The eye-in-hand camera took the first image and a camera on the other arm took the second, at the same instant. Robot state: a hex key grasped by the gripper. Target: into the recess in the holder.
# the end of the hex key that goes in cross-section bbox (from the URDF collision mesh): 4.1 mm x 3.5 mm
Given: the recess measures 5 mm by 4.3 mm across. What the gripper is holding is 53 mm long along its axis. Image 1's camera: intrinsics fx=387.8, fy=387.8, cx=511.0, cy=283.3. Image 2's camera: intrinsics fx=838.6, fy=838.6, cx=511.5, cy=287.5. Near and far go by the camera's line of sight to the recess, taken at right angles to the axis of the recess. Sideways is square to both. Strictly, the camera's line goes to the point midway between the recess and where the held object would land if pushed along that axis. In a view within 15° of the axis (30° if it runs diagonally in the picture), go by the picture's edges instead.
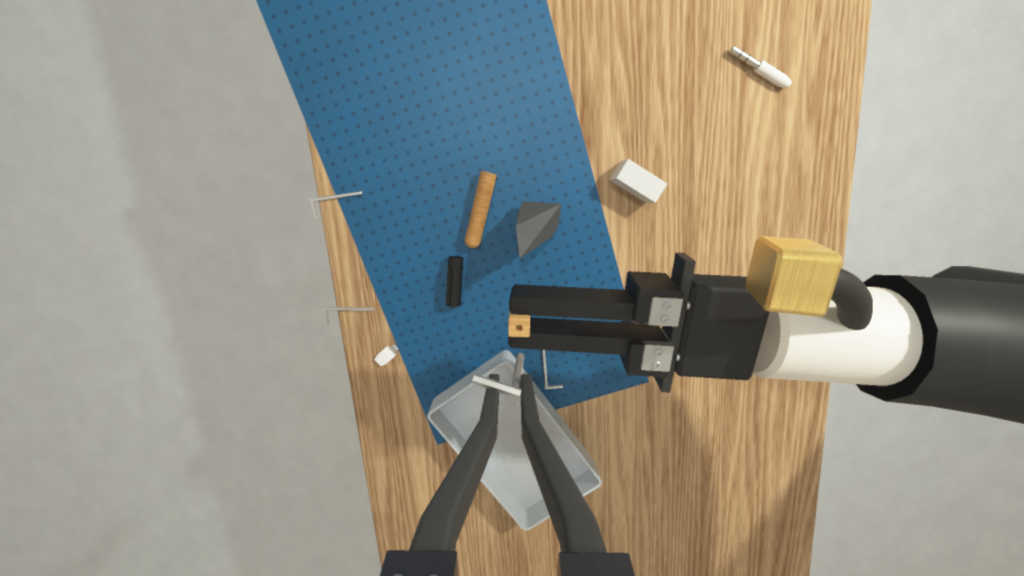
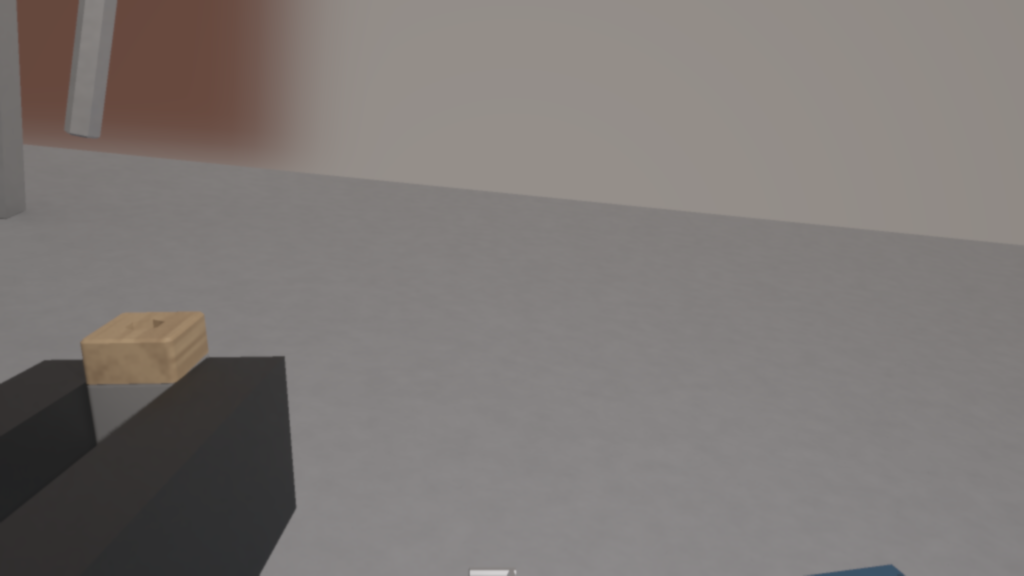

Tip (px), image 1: (520,356)
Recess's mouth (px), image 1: (519,328)
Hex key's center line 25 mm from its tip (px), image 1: (518,371)
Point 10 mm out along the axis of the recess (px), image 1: (519,336)
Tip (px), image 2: (81,135)
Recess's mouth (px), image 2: (144,324)
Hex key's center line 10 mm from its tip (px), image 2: (91,54)
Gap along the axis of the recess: 25.0 mm
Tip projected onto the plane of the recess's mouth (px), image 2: (110,327)
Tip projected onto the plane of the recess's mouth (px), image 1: (520,334)
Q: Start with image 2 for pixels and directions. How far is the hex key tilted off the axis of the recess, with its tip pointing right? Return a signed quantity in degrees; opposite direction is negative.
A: -14
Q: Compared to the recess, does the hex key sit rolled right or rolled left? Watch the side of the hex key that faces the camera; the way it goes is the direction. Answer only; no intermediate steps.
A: Left
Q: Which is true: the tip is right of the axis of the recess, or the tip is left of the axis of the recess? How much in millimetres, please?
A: 4.1 mm left
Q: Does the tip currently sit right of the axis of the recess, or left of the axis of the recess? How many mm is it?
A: 4.1 mm left
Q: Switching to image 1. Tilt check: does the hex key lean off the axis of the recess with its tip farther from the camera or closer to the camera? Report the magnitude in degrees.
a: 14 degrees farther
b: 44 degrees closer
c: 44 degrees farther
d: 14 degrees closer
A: a
